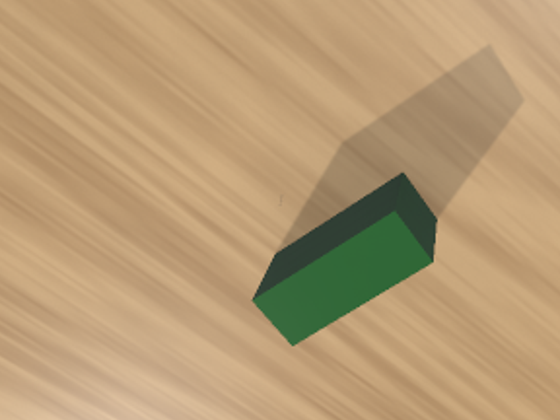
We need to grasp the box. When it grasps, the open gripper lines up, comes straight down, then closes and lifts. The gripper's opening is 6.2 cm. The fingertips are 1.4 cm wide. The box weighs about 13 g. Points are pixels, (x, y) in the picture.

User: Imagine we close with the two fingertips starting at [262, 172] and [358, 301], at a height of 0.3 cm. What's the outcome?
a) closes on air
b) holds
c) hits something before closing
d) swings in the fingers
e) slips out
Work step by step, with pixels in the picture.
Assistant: Way in: clear.
The fingers overlap it by 3.6 cm from their tips.
Width at the pads: 2.3 cm
Once gripped, the pads press on it head-on.
Weight: about 13 g
Center of mass: [348, 258], 1.4 cm horizontally from the middle of where it's gripped
The pads can hold that.
Answer: b
